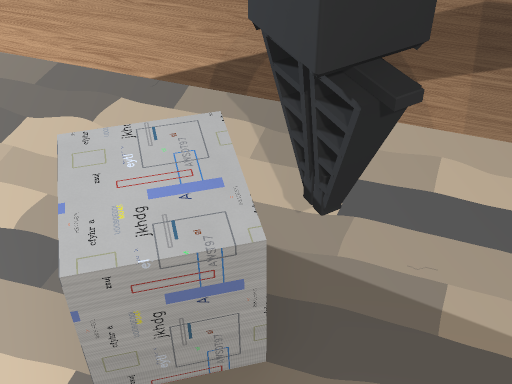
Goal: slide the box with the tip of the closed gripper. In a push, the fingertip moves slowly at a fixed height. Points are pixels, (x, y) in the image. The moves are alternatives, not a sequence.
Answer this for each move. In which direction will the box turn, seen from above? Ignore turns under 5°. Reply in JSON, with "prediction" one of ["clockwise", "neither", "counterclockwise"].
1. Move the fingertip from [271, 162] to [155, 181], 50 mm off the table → {"prediction": "counterclockwise"}
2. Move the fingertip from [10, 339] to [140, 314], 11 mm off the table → {"prediction": "counterclockwise"}
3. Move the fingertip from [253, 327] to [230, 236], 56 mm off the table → {"prediction": "counterclockwise"}
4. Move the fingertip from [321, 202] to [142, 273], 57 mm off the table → {"prediction": "clockwise"}
